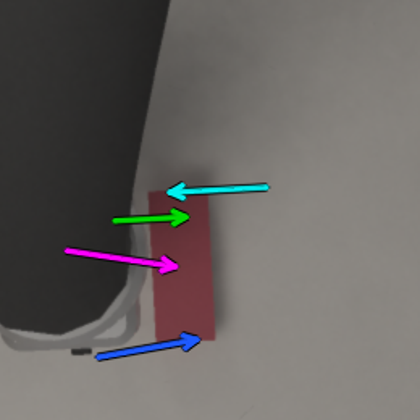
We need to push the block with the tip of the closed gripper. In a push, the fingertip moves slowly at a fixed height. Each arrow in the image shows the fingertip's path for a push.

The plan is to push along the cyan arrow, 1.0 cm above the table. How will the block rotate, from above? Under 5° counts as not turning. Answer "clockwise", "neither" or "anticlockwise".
anticlockwise
